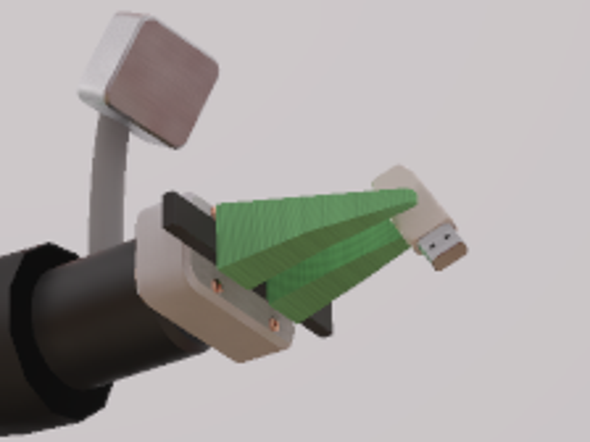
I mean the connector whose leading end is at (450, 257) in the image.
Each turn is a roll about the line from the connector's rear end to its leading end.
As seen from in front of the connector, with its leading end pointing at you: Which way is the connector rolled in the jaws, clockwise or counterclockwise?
clockwise
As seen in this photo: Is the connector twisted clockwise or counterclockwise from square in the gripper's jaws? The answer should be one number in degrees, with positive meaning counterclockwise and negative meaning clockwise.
-16
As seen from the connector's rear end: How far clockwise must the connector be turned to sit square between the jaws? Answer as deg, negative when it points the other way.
16
